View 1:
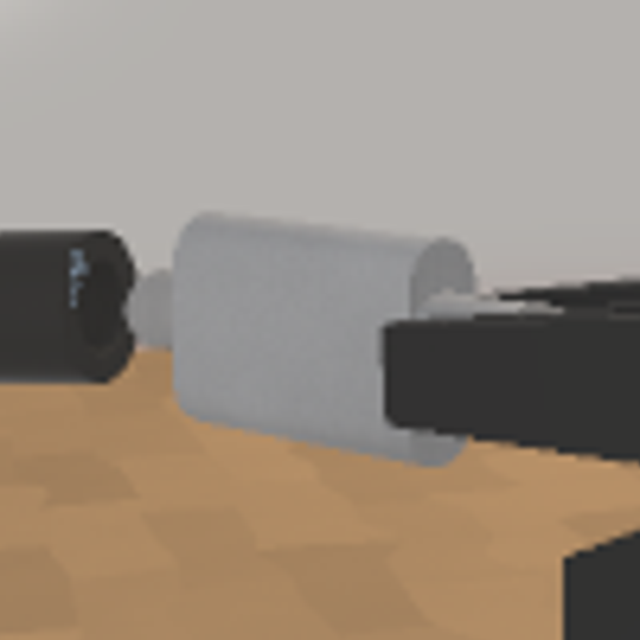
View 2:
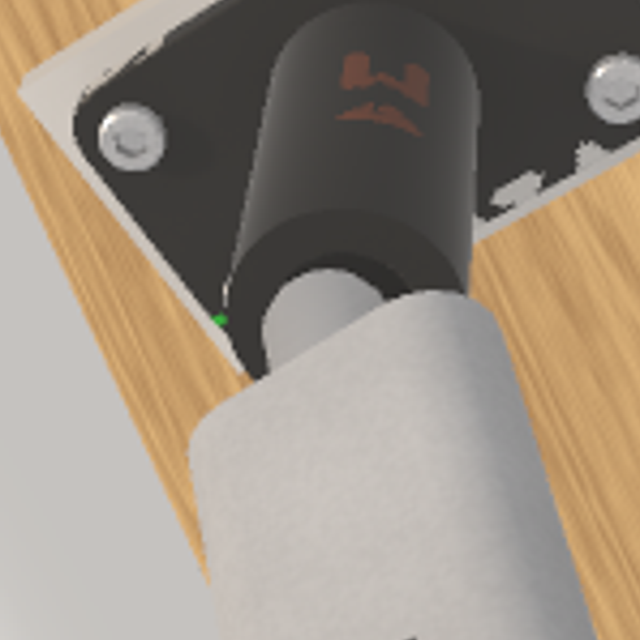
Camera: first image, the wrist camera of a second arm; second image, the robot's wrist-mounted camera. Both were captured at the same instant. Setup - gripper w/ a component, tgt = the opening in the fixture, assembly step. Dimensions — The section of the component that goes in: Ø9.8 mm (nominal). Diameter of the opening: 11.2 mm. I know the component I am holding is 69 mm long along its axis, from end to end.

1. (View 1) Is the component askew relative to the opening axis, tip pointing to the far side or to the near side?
Far side
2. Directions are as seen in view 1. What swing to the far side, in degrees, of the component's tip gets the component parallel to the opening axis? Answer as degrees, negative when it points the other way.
-16
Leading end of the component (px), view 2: [322, 310]
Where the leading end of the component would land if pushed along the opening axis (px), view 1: [117, 307]
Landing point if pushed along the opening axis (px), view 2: [326, 281]
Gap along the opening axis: 0.5 cm
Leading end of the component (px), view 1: [149, 306]
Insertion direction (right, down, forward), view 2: [0.05, -0.63, 0.78]
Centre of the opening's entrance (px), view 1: [102, 306]
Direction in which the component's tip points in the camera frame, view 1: [-0.73, -0.04, 0.68]
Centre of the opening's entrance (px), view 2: [346, 318]
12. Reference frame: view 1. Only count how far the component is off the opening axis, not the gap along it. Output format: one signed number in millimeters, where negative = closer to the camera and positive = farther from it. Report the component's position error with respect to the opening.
4
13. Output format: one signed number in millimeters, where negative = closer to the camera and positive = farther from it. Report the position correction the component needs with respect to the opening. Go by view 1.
-4
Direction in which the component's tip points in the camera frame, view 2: [-0.17, -0.76, 0.63]
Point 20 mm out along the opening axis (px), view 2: [329, 455]
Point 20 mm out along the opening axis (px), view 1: [245, 306]
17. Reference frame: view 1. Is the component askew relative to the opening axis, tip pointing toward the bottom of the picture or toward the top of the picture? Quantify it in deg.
6° up
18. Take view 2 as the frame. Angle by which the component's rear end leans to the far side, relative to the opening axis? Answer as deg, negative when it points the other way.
10
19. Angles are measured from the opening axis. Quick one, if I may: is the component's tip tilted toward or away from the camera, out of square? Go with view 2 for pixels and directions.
Toward
